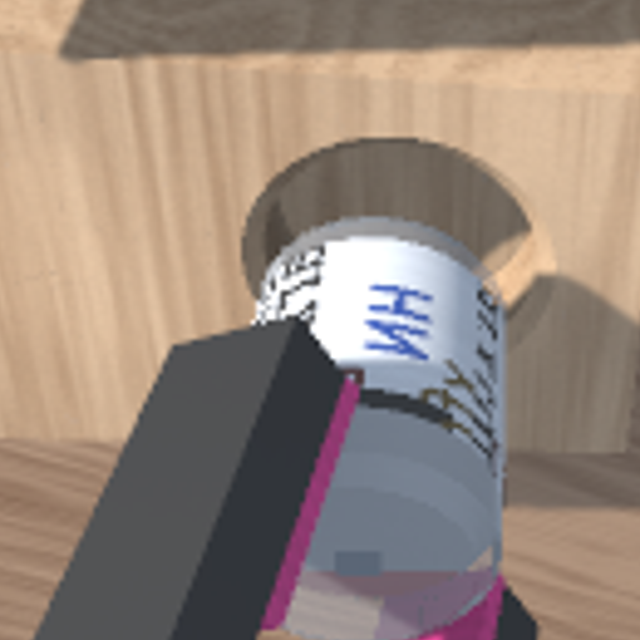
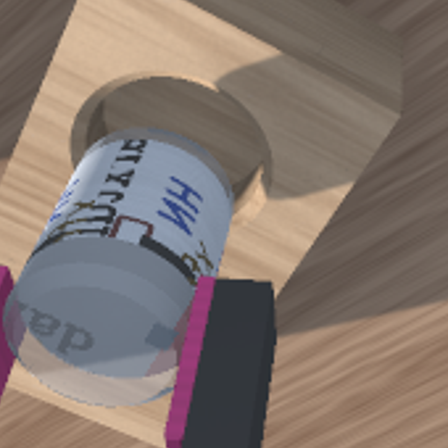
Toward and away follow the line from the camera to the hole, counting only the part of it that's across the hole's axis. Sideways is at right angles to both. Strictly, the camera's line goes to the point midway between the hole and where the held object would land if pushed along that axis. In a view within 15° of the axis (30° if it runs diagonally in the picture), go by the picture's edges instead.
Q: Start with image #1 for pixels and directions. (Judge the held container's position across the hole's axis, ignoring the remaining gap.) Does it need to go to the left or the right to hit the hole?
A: right
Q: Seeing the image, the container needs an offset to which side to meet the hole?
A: The right
